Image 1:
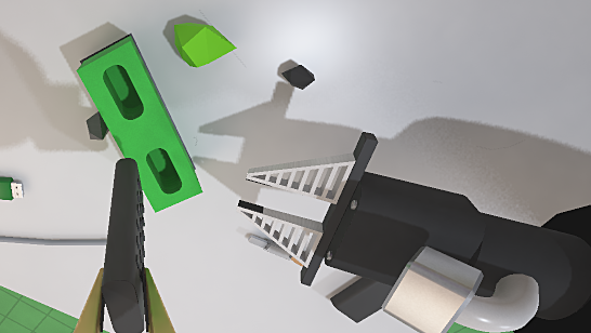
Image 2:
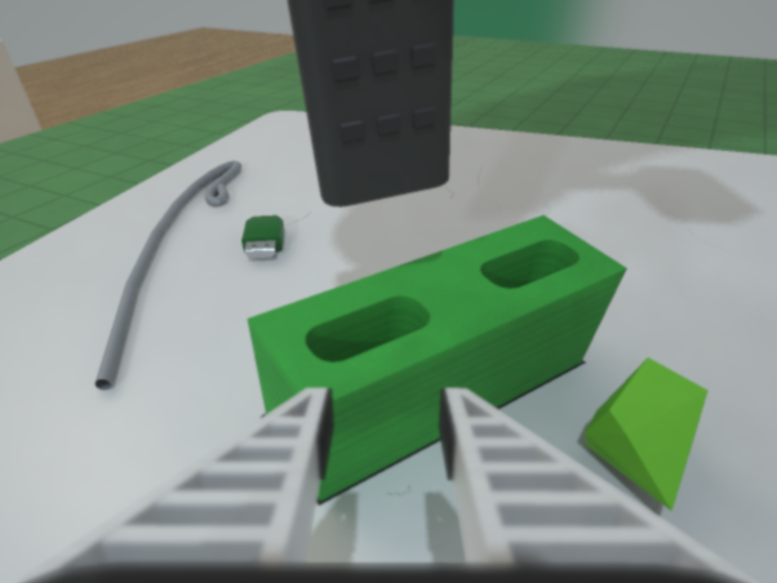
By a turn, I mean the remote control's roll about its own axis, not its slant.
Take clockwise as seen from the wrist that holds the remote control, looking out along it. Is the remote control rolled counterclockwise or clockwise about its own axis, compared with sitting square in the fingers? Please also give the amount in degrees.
Counterclockwise, 10 degrees
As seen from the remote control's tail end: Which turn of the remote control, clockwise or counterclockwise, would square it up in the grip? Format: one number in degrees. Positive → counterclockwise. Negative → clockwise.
-10
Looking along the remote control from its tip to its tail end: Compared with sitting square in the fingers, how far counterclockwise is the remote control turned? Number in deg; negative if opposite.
-10
